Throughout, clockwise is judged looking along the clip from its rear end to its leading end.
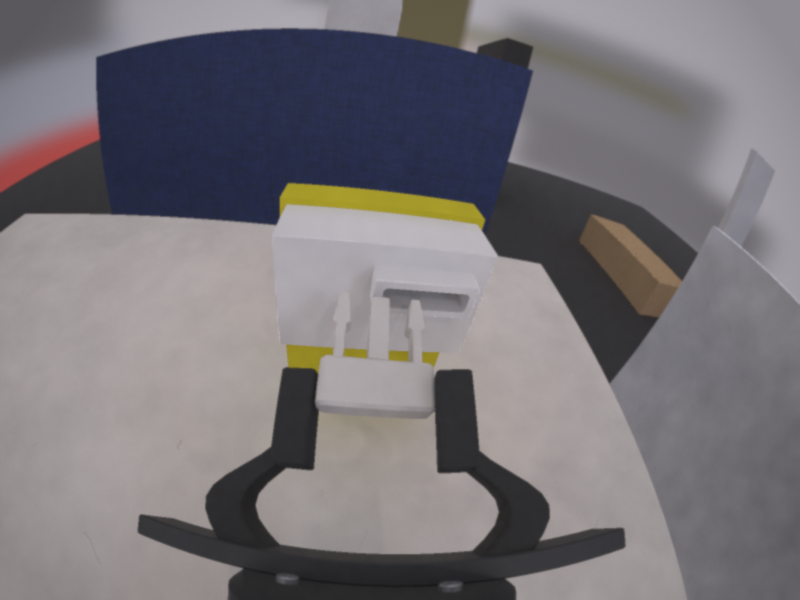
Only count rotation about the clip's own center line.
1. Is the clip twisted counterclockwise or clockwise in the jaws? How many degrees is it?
10 degrees clockwise

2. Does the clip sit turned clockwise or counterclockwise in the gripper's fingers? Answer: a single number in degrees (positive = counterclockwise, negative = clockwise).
-10
